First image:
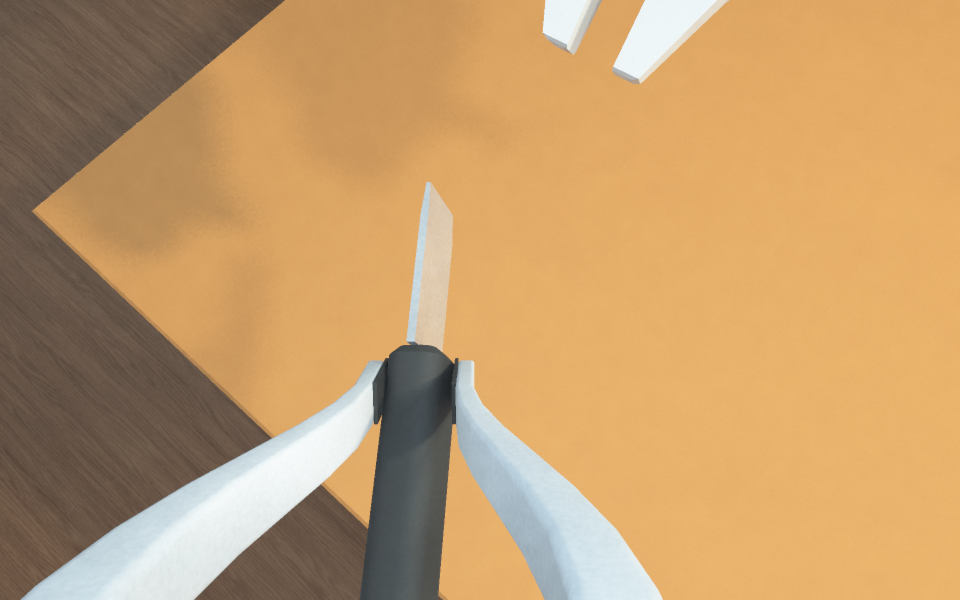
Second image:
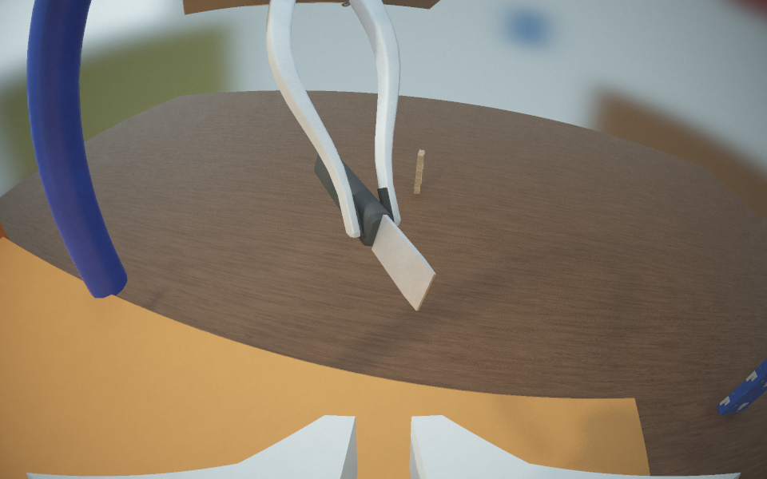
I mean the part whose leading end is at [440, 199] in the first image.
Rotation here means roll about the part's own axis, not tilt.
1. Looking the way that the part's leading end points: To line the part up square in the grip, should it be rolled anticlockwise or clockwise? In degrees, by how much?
16 deg clockwise
